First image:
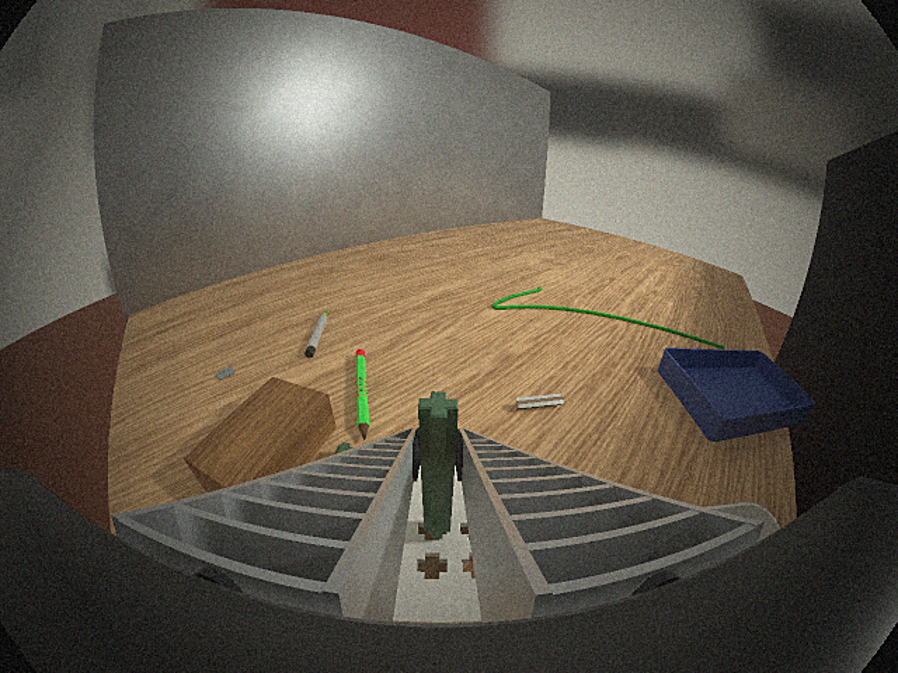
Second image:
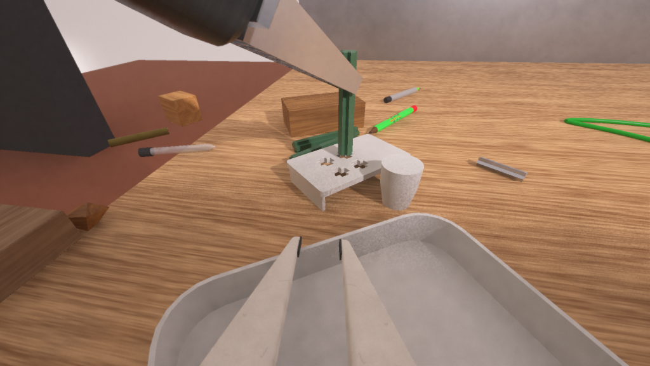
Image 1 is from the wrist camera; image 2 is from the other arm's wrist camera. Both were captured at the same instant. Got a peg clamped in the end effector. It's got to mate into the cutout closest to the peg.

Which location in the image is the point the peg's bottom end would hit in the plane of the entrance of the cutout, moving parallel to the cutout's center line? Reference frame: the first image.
(437, 530)
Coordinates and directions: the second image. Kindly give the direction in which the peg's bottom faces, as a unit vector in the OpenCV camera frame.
[0.02, 0.82, 0.57]
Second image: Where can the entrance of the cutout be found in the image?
(344, 154)
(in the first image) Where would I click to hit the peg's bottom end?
(437, 528)
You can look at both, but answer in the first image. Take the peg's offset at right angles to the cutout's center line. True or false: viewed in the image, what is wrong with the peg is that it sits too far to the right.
True
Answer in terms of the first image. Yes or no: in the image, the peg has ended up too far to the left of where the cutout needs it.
No
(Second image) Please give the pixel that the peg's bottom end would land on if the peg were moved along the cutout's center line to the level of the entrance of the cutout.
(345, 156)
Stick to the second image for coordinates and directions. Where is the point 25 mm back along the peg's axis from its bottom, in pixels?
(345, 129)
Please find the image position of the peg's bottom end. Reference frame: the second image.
(345, 153)
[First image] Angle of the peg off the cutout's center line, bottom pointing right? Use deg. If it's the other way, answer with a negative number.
0.0
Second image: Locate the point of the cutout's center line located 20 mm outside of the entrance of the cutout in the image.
(345, 136)
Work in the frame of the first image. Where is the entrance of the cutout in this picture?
(432, 528)
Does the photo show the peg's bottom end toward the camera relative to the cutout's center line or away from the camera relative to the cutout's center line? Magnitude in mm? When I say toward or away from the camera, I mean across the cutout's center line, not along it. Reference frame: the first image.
1.7 mm toward
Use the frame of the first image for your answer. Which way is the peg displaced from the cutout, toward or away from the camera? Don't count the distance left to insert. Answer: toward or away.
toward
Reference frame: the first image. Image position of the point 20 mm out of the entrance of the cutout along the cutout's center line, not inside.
(431, 510)
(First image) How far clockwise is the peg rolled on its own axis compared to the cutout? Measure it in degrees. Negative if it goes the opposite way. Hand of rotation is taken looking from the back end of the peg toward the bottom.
0.0
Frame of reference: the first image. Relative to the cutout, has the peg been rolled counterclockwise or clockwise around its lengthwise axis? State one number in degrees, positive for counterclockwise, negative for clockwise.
0.0
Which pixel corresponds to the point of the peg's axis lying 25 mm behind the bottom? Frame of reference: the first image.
(437, 504)
